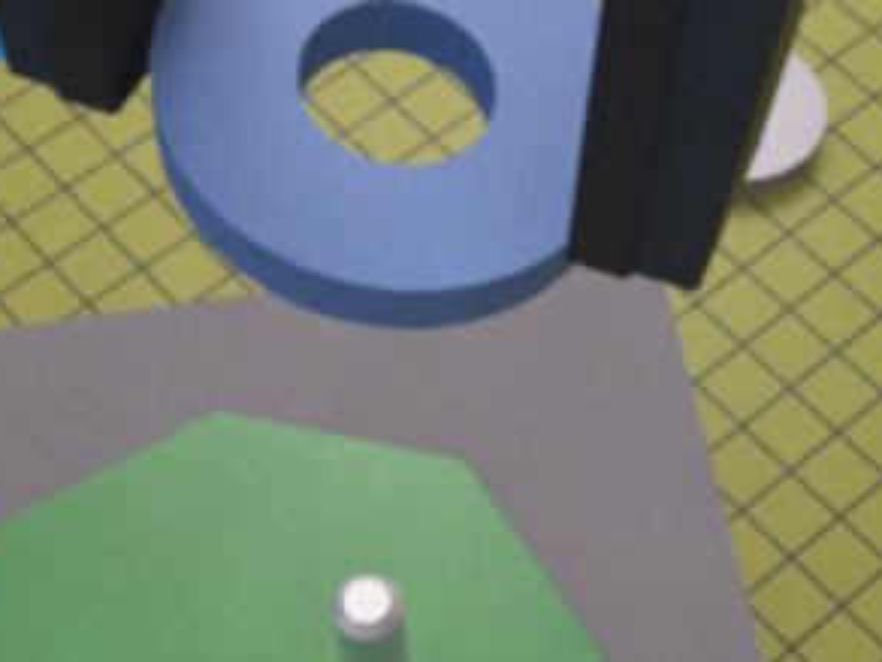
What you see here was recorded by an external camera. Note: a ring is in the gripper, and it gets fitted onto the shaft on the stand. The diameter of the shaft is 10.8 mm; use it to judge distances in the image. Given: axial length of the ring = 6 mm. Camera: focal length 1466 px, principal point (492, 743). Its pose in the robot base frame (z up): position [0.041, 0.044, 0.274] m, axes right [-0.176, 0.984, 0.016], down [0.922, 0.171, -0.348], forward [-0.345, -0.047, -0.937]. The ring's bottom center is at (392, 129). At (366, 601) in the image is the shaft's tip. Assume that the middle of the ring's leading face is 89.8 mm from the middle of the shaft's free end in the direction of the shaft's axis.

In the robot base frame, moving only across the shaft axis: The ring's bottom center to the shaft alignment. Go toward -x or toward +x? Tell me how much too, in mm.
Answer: +x, 6.6 mm
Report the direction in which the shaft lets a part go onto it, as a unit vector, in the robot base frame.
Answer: [0.00, 0.00, -1.00]
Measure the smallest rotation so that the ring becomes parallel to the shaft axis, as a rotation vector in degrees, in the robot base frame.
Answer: [8, -1, 0]
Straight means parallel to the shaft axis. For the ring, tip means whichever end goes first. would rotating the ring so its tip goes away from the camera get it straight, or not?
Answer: no
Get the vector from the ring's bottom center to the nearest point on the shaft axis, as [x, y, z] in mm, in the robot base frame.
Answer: [6.6, -6.9, 0.0]
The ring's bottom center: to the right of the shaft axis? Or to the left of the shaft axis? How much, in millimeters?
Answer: Right, 8.6 mm
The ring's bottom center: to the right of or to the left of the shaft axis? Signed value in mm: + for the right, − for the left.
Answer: 8.6
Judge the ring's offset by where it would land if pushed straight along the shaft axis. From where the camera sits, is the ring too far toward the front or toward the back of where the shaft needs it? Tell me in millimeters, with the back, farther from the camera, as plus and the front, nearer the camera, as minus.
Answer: +4.3 mm
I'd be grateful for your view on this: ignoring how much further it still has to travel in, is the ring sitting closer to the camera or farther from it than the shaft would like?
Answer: farther
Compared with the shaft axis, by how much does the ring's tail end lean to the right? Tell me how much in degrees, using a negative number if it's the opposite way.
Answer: 7
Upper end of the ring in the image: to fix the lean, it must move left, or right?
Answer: left
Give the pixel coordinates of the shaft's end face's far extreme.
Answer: (364, 581)
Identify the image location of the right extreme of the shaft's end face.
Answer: (389, 599)
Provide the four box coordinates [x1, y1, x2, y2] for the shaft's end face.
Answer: [344, 581, 389, 621]
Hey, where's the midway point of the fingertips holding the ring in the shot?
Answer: (387, 106)
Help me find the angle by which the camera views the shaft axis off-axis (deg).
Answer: 26 deg
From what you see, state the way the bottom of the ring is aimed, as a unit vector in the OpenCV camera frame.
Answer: [-0.15, 0.30, 0.94]
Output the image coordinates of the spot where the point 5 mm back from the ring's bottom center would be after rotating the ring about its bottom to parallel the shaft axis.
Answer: (389, 88)
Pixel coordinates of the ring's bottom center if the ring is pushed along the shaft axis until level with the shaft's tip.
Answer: (420, 569)
